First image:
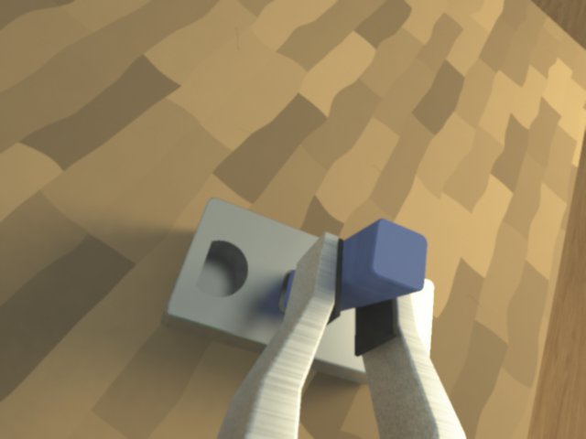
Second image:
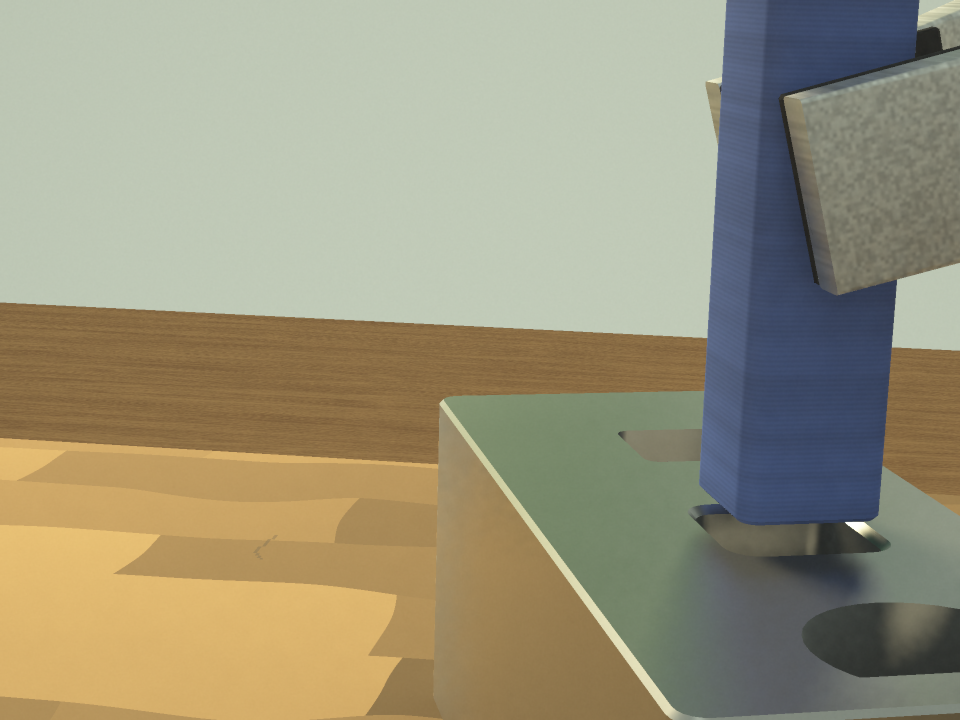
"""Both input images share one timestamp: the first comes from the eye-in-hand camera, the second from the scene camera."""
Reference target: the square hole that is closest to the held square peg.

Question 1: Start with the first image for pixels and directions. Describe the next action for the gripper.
It's lined up and straight, so push it straight in.
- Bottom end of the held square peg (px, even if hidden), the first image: (304, 294)
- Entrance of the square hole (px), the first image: (301, 295)
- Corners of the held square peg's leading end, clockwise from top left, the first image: (291, 270), (324, 282), (317, 318), (283, 306)
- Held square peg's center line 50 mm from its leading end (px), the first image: (368, 267)
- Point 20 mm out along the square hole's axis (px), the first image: (322, 287)
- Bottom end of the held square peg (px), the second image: (786, 502)
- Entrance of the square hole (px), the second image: (786, 527)
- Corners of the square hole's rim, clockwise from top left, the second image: (689, 507), (829, 502), (890, 548), (739, 554)
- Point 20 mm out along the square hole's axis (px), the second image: (797, 358)
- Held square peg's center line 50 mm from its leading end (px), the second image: (816, 62)
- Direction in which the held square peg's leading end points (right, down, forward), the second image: [-0.03, 0.98, 0.21]
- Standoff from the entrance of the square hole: 3.0 mm
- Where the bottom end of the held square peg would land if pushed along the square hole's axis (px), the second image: (784, 527)
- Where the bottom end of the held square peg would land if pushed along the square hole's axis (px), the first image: (301, 295)
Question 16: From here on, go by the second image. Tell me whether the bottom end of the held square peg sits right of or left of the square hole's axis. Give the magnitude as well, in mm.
Left, 0.2 mm
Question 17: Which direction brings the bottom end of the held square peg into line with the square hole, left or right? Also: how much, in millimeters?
Right, 0.2 mm
